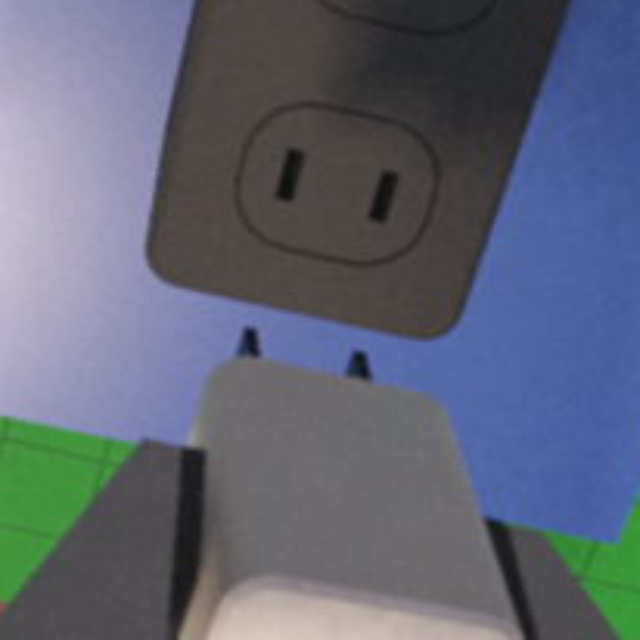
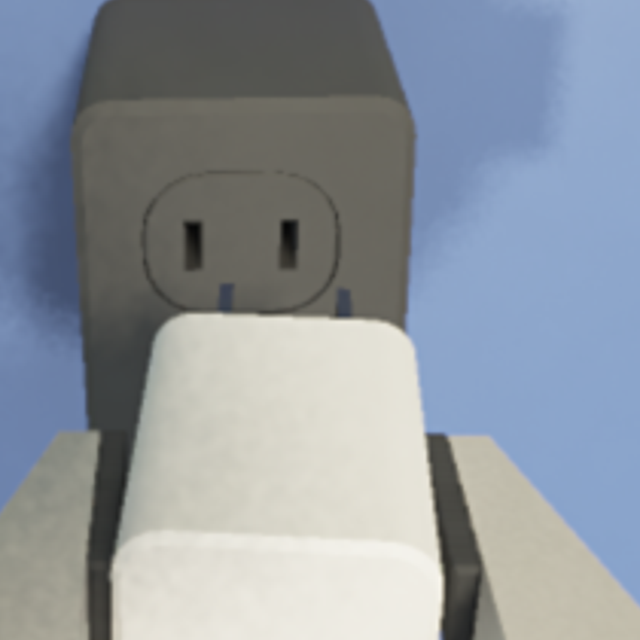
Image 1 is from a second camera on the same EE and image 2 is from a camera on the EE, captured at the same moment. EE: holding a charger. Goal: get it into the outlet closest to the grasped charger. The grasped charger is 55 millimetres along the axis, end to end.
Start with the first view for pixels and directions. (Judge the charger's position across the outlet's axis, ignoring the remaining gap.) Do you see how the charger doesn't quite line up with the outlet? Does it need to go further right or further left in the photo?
It needs to go further right.

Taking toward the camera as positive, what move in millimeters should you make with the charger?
7.0 mm

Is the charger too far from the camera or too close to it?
Too far from the camera, by 7.0 mm.

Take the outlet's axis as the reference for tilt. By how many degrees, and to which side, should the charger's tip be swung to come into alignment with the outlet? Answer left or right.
4 degrees, right
